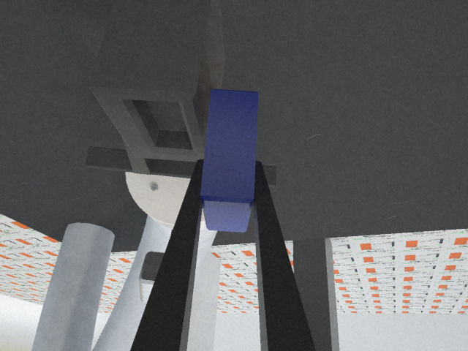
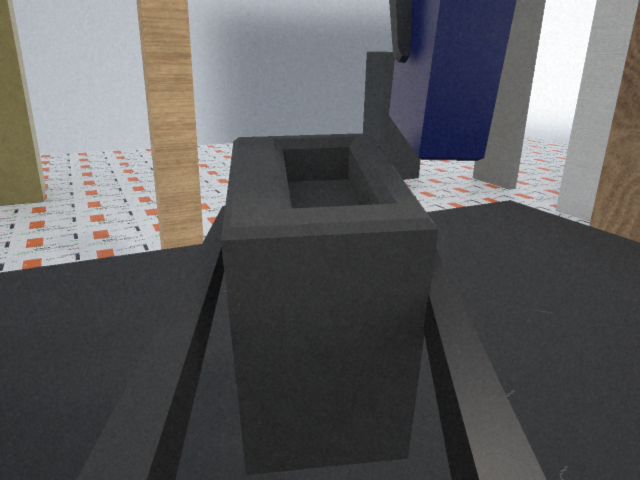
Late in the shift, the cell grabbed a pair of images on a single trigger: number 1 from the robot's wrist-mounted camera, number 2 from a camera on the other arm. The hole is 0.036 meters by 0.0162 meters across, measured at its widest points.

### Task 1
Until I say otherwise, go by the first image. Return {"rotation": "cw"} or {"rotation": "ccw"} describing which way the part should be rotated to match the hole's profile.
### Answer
{"rotation": "ccw"}
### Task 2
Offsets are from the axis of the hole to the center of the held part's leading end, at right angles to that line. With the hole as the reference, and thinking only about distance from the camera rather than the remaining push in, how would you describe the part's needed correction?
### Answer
Further from the camera
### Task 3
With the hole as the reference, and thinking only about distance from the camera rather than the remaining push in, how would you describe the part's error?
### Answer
Closer to the camera than the target
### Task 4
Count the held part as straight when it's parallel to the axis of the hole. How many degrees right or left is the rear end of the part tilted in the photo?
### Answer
2° right.
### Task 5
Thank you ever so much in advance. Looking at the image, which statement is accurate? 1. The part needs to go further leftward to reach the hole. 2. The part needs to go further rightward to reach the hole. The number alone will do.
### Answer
1
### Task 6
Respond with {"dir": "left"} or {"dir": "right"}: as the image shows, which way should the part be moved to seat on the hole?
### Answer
{"dir": "left"}
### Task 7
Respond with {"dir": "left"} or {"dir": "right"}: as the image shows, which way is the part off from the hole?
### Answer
{"dir": "right"}
